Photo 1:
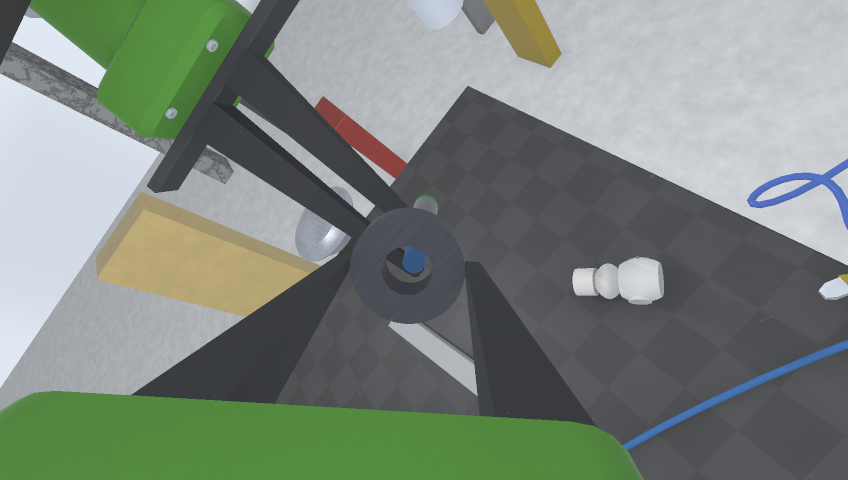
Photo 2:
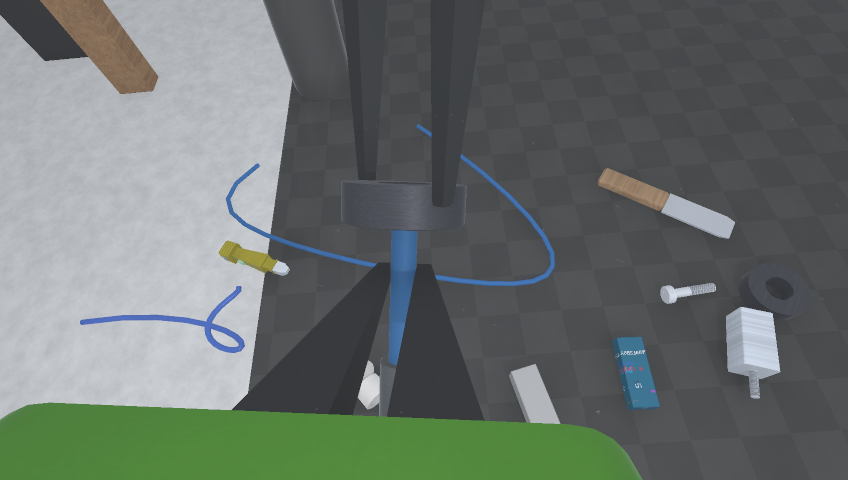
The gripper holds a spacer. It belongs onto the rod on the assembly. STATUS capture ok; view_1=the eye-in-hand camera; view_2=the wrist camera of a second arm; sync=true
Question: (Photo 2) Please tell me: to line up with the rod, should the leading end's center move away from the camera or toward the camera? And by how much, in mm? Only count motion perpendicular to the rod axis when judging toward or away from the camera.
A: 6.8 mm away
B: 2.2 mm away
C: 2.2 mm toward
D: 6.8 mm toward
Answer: B

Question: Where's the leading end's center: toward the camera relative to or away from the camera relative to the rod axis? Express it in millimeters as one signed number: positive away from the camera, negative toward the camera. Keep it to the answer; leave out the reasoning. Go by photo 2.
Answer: -2.2
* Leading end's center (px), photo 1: (410, 260)
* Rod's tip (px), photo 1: (413, 262)
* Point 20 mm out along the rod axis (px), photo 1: (410, 278)
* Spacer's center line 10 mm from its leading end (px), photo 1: (408, 267)
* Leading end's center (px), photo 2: (403, 221)
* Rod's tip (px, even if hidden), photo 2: (404, 225)
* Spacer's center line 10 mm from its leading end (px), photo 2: (404, 195)
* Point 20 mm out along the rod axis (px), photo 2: (406, 173)
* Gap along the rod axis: 1.8 mm
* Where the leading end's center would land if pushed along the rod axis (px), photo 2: (403, 226)
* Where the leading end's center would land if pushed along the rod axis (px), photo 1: (410, 258)

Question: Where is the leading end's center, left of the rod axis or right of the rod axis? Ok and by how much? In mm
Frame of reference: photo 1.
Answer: 1.9 mm left

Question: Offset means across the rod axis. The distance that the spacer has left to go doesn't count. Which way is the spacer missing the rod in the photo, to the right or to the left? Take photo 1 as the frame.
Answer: It's missing it to the left.

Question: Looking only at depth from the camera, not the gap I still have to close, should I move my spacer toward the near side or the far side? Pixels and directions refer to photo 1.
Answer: Toward the far side.
